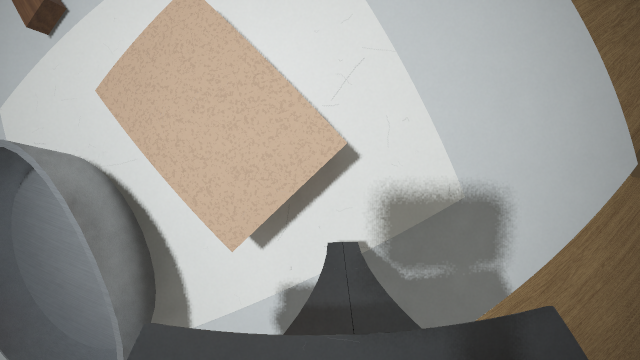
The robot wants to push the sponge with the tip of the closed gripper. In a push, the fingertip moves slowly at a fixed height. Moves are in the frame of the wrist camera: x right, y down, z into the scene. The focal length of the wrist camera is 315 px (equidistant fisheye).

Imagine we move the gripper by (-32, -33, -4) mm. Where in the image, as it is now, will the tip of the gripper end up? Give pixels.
(267, 172)

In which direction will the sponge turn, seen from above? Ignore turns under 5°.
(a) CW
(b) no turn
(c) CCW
b
